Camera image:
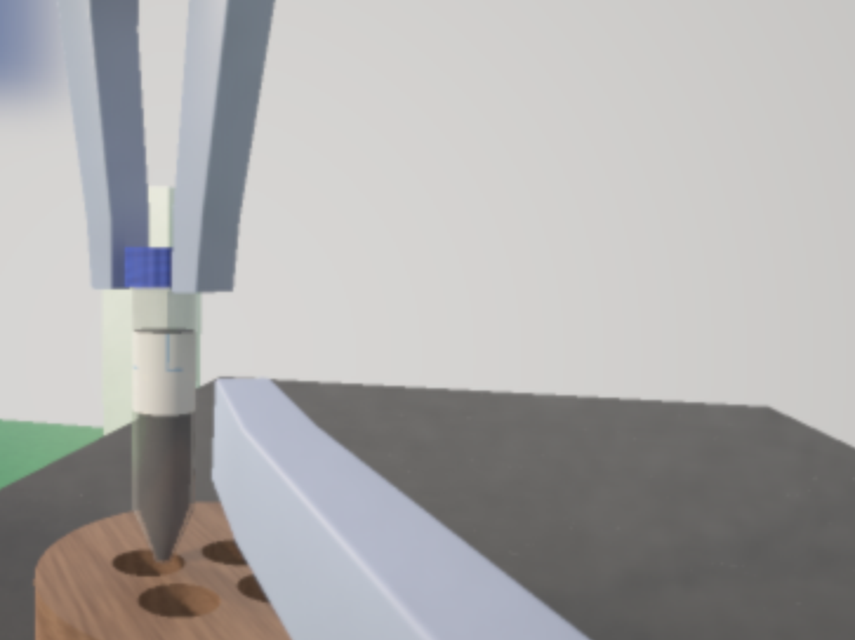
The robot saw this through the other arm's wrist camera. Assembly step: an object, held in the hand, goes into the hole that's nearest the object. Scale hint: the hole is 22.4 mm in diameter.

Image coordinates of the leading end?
(163, 560)
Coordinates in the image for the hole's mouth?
(148, 562)
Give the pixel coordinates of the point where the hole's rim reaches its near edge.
(148, 576)
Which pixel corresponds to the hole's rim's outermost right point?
(185, 562)
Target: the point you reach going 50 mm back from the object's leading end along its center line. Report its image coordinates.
(164, 398)
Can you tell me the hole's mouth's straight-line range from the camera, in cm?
25.9 cm
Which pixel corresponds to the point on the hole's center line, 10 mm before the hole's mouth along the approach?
(148, 530)
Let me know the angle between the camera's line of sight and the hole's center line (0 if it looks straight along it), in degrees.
69.0°
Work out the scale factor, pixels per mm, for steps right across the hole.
3.3
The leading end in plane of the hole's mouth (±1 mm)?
yes
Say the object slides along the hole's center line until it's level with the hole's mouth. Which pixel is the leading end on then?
(163, 561)
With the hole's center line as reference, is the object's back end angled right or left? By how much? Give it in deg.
0.0°
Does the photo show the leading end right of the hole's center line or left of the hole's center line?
right
